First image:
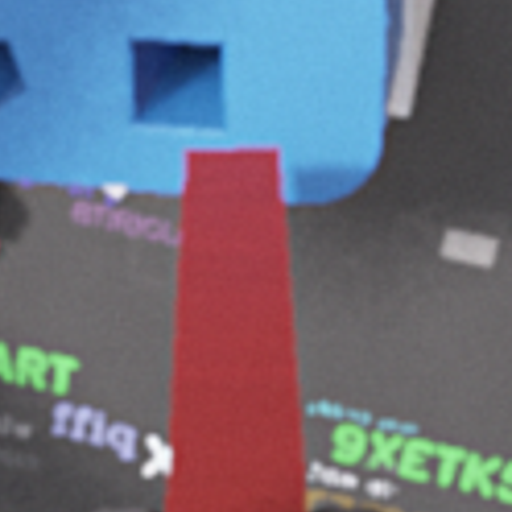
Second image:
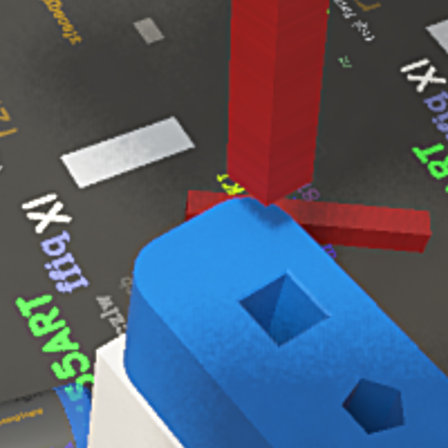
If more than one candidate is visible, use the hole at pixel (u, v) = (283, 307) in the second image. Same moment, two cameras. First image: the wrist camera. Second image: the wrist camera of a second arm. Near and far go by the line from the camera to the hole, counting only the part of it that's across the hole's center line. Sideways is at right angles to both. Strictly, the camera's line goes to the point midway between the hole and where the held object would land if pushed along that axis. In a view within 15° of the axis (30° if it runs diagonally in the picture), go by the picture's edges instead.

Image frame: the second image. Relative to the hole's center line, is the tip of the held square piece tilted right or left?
right
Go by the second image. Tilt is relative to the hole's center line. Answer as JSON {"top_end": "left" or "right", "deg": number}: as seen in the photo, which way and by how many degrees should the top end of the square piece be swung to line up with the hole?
{"top_end": "right", "deg": 9}
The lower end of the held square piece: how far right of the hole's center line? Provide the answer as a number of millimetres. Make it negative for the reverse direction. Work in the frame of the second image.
-8.2
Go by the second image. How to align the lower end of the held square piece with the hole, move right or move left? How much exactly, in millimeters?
8.2 mm right
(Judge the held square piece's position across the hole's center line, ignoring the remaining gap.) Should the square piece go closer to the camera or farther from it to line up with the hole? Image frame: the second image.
Closer
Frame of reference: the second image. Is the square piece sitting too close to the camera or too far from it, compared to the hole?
Too far
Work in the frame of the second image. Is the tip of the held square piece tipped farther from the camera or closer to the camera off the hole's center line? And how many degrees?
7 degrees closer
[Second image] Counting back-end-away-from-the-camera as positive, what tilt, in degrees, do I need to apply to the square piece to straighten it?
-7 degrees
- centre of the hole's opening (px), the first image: (176, 86)
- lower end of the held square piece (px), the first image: (232, 189)
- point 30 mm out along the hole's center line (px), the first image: (109, 203)
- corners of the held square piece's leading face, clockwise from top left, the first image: (184, 148), (279, 147), (279, 230), (186, 231)
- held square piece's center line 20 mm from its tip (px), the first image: (234, 292)
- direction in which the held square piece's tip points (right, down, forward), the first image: [-0.01, -0.45, 0.89]
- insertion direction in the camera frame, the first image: [0.18, -0.44, 0.88]
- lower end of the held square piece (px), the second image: (269, 178)
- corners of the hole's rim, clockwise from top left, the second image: (238, 299), (287, 271), (328, 314), (279, 344)
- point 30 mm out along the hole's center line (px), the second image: (318, 198)
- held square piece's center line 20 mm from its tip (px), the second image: (275, 77)
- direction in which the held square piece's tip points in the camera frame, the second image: [0.08, 0.66, 0.74]
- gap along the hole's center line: 22.9 mm
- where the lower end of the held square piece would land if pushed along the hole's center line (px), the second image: (247, 261)
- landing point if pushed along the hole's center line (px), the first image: (270, 101)
